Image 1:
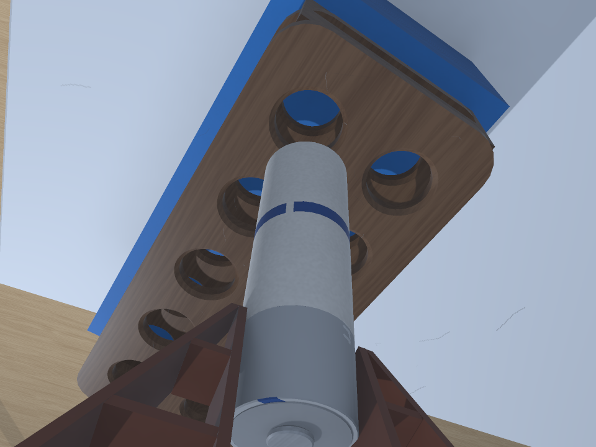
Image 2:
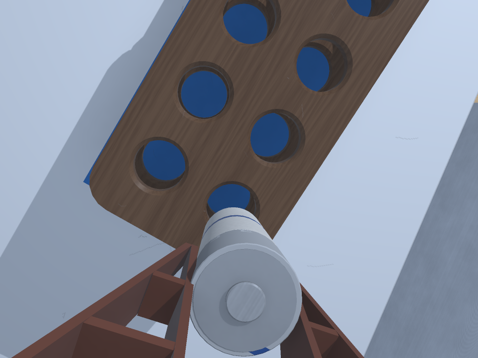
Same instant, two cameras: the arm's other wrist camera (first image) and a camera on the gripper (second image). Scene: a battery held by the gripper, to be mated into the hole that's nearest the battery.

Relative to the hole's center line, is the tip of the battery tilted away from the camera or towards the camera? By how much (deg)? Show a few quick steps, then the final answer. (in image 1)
Tip at [305, 175]
50 mm back along its center line: [296, 331]
If it were straight, that would be at [288, 302]
The difference has a component of 30.1 px away from the camera
At about 4.2 px/mm, that's 30.1 / 4.2 = 7.2 mm
Its back end leans asin(7.2 / 50) = 8° that way, so its tip points towards the camera
Final answer: 8° towards
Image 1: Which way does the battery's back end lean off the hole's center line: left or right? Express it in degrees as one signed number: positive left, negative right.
-3
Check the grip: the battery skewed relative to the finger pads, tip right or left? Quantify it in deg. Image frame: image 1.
5° left
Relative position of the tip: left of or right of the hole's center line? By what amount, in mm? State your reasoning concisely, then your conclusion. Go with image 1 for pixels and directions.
Tip at [305, 175], hole at [308, 125]
Gap along the axis ≈ 37.3 mm
Pushed straight in, it lands at [313, 124]
Its miss has a component of 4.6 px right
Scale that way ≈ 3.12 px/mm
Offset = 4.6 / 3.12 = 1.5 mm
Final answer: 1.5 mm right
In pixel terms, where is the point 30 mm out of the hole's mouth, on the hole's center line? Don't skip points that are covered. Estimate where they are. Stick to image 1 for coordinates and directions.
[301, 165]
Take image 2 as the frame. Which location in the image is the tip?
[233, 236]
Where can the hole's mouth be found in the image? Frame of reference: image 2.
[231, 209]
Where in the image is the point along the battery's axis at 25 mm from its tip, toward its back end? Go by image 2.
[235, 251]
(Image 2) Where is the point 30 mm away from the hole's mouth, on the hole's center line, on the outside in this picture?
[236, 229]
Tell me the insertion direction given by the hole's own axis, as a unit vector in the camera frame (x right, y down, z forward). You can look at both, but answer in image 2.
[-0.07, -0.17, 0.98]
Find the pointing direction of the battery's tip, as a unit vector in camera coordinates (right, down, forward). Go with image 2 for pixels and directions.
[-0.05, -0.03, 1.00]
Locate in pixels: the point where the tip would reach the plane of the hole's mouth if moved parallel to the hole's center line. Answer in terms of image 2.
[228, 210]
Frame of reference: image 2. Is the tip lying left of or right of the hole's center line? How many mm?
1.5 mm left
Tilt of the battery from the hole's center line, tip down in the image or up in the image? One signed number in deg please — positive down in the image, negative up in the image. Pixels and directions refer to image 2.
9
